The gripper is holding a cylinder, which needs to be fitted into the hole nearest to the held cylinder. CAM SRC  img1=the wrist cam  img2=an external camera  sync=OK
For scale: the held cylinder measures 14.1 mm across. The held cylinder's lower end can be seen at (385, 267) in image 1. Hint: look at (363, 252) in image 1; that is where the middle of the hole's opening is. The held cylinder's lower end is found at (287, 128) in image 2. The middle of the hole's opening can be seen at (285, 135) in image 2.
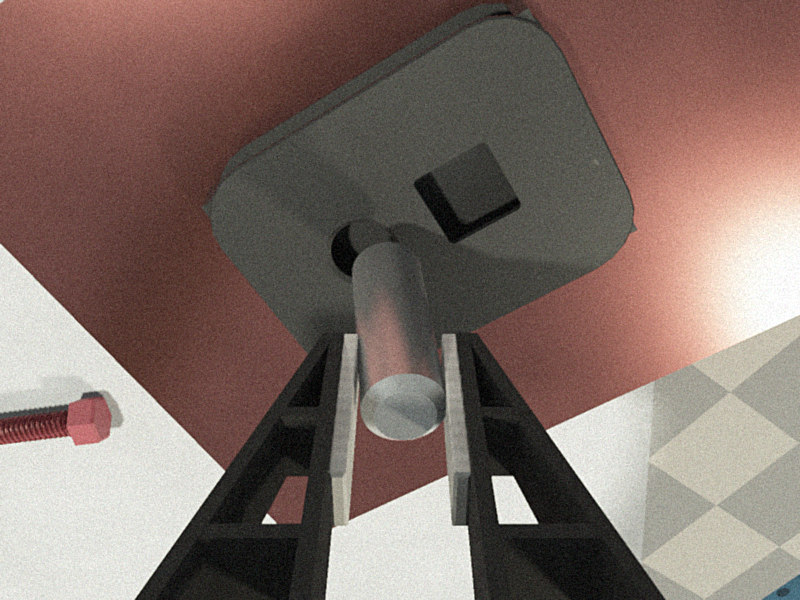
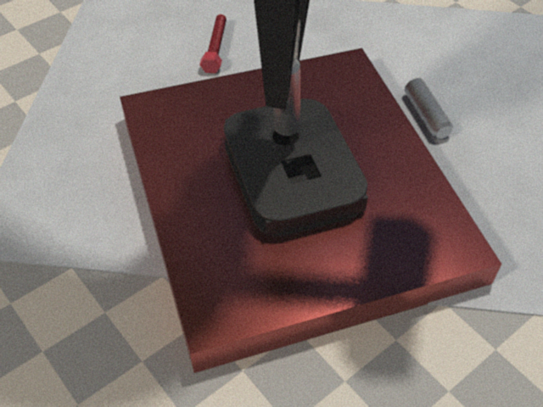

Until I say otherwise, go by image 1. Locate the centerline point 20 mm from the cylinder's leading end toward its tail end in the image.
(393, 322)
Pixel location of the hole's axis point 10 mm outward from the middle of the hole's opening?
(362, 275)
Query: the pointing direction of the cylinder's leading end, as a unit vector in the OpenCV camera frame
[-0.08, -0.55, 0.83]
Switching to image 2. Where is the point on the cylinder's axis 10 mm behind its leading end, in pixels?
(286, 115)
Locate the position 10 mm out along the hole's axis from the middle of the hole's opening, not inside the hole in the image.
(285, 122)
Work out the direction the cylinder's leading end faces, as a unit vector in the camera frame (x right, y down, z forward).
[0.03, 0.59, 0.80]
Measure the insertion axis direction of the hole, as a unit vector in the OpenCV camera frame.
[-0.02, 0.63, 0.78]
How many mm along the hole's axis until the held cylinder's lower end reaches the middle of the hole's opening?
10 mm
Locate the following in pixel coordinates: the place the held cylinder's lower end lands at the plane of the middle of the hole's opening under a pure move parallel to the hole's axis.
(286, 141)
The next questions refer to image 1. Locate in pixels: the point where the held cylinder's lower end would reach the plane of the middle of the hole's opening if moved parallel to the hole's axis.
(385, 244)
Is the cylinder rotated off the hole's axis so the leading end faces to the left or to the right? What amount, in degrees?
Left, 3°
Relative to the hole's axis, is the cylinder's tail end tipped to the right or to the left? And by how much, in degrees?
Right, 3°
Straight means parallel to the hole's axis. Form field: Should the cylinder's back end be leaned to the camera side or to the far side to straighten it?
The back end should be leaned 2° to the camera side.
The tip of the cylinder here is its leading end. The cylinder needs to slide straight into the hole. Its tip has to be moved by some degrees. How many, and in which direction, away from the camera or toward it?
2 degrees, away from the camera.
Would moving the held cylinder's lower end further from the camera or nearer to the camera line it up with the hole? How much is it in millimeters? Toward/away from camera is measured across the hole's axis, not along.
Further, 2 mm
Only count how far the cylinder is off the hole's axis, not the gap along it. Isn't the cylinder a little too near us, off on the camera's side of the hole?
Yes
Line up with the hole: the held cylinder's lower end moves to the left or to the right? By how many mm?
Left, 5 mm
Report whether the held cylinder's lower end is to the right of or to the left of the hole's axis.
Right
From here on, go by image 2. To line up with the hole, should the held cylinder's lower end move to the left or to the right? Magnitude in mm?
Left, 1 mm
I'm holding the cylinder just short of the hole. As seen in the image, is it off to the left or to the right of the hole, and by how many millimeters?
To the right, 1 mm
